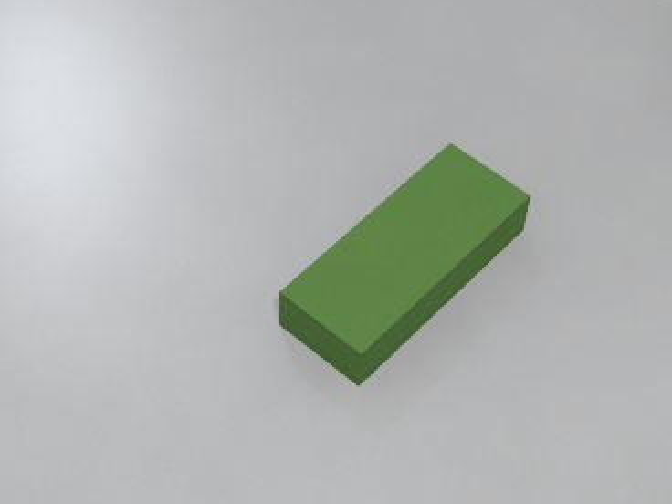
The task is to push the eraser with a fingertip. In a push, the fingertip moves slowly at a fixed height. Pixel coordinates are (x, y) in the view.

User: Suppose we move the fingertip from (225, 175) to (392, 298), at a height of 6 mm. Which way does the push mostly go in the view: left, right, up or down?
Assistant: right

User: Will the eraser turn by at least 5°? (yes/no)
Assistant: yes
